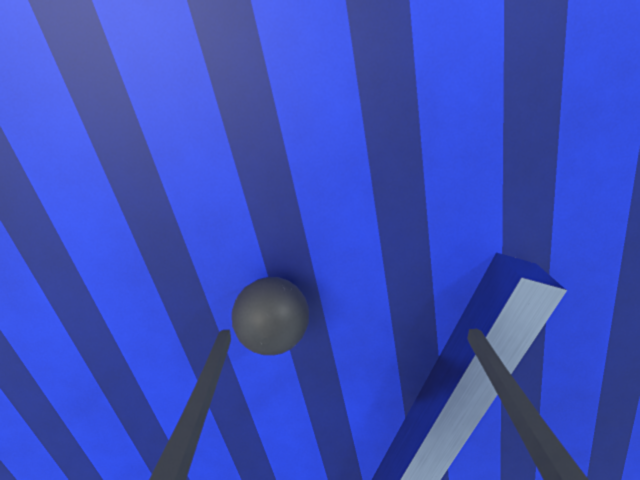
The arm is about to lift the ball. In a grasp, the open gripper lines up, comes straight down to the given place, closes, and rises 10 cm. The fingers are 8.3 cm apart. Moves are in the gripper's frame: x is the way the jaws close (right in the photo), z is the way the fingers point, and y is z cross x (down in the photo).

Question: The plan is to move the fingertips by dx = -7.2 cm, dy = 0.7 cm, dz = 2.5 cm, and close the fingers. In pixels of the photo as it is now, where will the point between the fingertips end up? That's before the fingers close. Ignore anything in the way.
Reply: (173, 310)

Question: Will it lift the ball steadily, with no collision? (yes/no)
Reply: no
